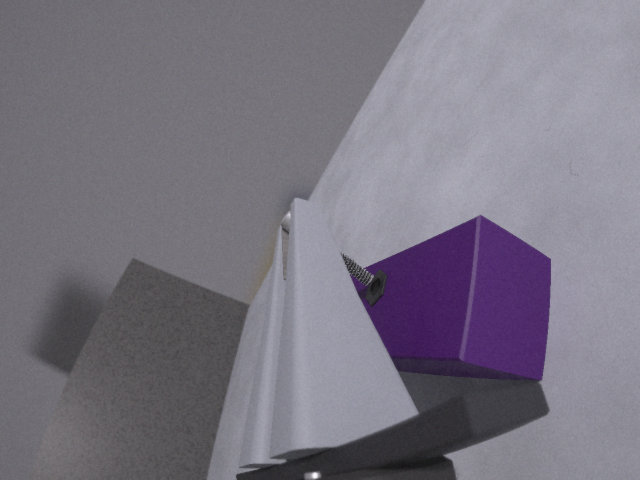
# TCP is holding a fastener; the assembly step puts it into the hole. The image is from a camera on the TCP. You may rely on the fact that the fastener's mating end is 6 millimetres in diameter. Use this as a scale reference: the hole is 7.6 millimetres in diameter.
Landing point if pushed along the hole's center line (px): [374, 283]
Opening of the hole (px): [374, 287]
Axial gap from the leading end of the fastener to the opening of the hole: 2.5 mm

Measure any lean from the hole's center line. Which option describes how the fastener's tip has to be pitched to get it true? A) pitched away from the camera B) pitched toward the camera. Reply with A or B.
A
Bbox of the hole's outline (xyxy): [370, 278, 379, 295]

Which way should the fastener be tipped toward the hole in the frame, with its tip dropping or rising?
rising

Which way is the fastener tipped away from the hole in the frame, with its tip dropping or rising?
dropping

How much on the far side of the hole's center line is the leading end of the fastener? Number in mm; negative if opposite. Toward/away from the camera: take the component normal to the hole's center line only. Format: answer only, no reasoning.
1.4

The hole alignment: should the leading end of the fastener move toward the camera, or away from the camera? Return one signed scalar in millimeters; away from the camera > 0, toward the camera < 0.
-1.4
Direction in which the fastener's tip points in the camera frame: [0.79, 0.61, -0.04]
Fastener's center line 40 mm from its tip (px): [294, 222]
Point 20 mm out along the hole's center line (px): [332, 270]
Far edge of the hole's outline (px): [371, 285]
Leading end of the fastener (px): [369, 281]
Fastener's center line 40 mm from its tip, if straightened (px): [281, 246]
